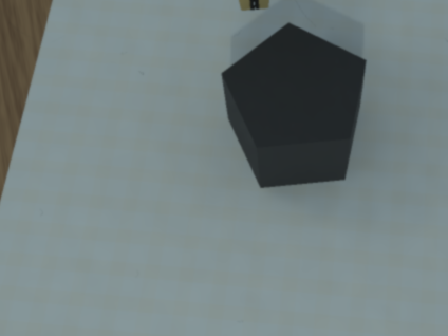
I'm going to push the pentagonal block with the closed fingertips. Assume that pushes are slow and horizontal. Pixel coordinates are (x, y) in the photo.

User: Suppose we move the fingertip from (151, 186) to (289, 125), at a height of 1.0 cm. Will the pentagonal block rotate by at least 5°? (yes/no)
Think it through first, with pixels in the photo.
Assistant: In the photo, it goes mostly right.
The center of mass is at (296, 110). Projected to the push's height, it's at (296, 121).
The push's line passes through the center of mass.
Pushing right, through the center of mass, slides it with almost no turn.
Answer: no
